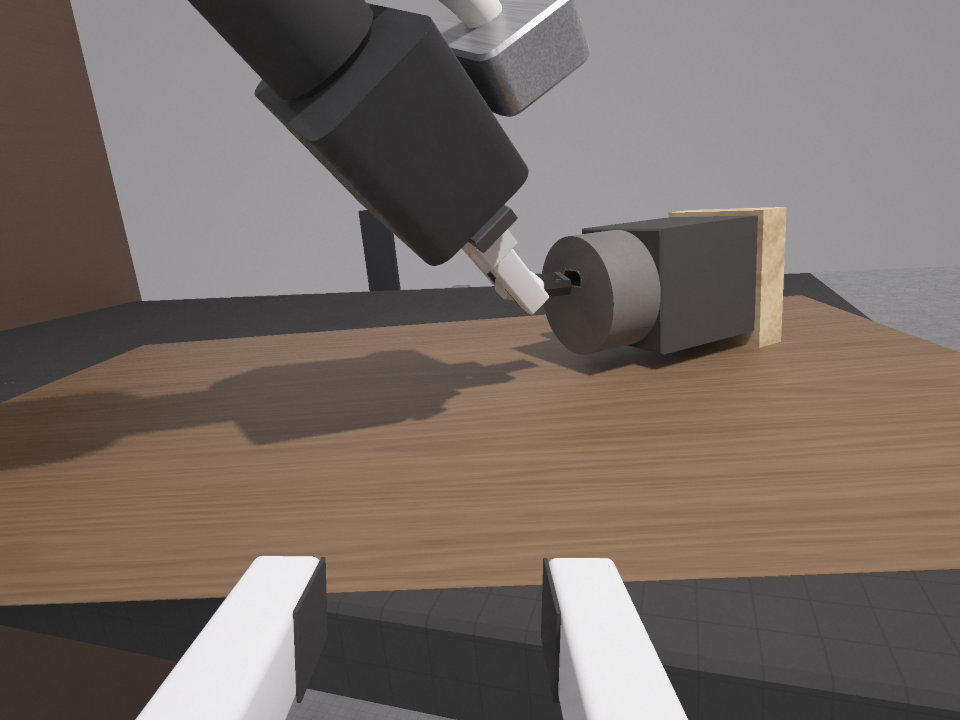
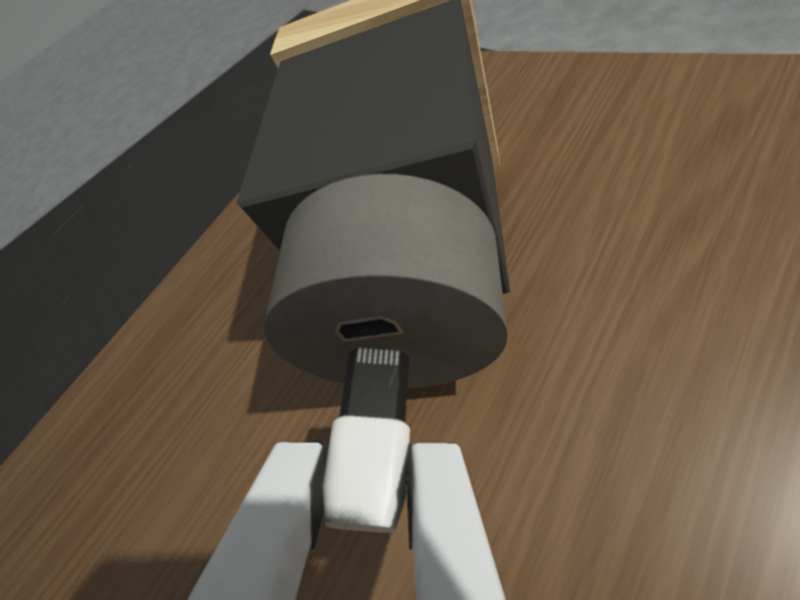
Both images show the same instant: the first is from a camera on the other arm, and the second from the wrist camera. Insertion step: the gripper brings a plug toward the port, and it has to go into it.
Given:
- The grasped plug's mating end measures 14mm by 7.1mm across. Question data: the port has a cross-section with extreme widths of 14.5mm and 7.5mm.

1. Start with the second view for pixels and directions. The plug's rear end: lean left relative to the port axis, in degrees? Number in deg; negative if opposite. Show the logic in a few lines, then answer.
Tip at (379, 355)
30 mm back along its center line: (364, 492)
If it were straight, that would be at (371, 494)
The difference has a component of 7.8 px left
At about 5.15 px/mm, that's 7.8 / 5.15 = 1.5 mm
Its rear end leans asin(1.5 / 30) = 3° that way, so its tip points right
Final answer: 3

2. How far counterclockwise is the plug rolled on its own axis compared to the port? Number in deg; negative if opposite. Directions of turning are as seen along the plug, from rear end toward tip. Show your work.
Across its tip, its midline runs from (349, 353) to (409, 357)
Matched to the port, that would run from (351, 358) to (408, 352)
So it's rolled about 20° clockwise
Final answer: -20

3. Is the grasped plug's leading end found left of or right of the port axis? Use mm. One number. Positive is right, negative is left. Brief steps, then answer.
Tip at (379, 355), port at (366, 328)
Gap along the axis ≈ 7.1 mm
Pushed straight in, it lands at (380, 328)
Its miss has a component of 14.1 px right
Scale that way ≈ 4.14 px/mm
Offset = 14.1 / 4.14 = 3.4 mm
Final answer: 3.4

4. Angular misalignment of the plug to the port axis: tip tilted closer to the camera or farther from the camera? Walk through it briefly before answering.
If it were straight, the plug would be seen about 65° from end-on
It's seen about 62° from end-on
Its rear end leans 65 - 62 = 3° closer to the camera, so its tip points farther from the camera
Final answer: farther

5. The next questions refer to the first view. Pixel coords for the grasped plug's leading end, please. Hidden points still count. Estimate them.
(564, 282)

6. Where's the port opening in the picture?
(571, 278)

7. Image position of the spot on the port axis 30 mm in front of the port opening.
(521, 286)

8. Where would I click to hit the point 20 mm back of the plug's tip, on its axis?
(530, 285)

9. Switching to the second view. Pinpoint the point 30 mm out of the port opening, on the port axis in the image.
(357, 457)

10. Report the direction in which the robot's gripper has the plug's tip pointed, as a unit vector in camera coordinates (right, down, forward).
[0.07, -0.81, 0.58]

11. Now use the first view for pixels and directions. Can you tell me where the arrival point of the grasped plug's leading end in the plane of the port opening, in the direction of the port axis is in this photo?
(575, 280)

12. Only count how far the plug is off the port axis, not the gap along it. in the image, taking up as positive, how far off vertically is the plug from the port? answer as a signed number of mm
-1.4 mm

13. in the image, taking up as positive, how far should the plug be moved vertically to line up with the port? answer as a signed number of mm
+1.4 mm
